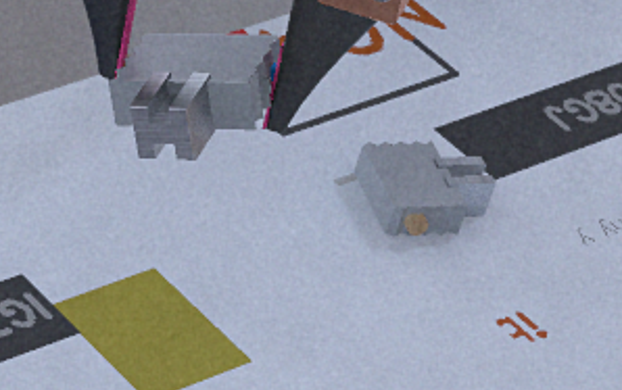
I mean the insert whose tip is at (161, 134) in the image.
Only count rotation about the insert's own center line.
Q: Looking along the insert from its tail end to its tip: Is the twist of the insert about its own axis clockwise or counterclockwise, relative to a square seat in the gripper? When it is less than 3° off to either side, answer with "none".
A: clockwise
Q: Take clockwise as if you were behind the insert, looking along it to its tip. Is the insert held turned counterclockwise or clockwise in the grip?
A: clockwise
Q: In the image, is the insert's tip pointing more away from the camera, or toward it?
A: toward
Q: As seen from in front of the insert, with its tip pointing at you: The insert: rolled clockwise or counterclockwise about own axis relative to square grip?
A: counterclockwise
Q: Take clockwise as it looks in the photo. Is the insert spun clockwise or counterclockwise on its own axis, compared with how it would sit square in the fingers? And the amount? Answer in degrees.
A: counterclockwise, 19°
